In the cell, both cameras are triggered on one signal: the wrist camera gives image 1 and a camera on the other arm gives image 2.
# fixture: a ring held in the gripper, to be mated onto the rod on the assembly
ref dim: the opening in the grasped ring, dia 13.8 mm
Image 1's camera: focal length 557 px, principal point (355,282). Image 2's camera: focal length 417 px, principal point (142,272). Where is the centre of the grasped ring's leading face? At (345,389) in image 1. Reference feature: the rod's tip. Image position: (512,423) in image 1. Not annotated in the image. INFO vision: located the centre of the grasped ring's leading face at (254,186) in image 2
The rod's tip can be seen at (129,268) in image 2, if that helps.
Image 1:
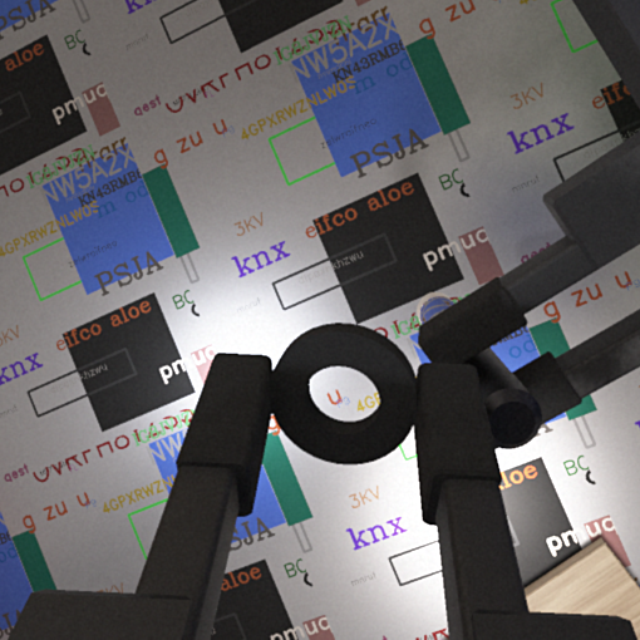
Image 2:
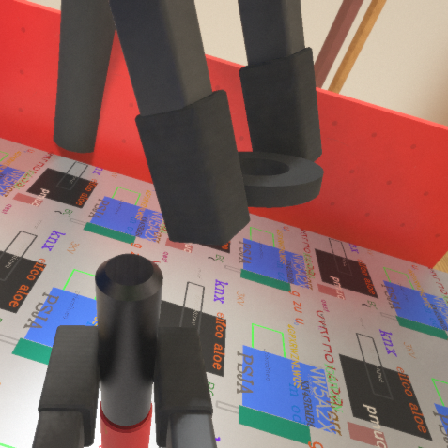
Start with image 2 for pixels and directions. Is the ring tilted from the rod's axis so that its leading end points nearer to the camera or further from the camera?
nearer

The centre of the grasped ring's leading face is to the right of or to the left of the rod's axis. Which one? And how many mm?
right, 22.5 mm

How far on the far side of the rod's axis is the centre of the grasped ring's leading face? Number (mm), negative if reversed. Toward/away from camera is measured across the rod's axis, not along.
+26.2

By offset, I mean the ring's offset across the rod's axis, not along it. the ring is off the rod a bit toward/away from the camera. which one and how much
away, 26.2 mm

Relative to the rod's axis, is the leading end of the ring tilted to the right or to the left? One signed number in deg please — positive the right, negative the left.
+5.1

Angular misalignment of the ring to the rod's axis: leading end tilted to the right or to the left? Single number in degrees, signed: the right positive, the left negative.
+5.1

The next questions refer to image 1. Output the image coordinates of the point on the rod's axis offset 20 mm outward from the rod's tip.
(545,472)

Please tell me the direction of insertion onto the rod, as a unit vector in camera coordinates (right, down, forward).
[0.00, -0.16, 0.99]

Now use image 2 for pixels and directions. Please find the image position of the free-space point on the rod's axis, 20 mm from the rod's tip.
(131,174)

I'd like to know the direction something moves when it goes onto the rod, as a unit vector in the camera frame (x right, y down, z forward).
[-0.04, 0.74, 0.67]

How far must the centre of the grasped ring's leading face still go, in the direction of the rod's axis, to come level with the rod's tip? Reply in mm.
6.2 mm

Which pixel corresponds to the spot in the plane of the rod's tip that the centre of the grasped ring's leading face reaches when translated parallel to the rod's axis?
(248,209)

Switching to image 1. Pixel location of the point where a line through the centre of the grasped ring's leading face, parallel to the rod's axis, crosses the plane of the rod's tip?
(346,378)
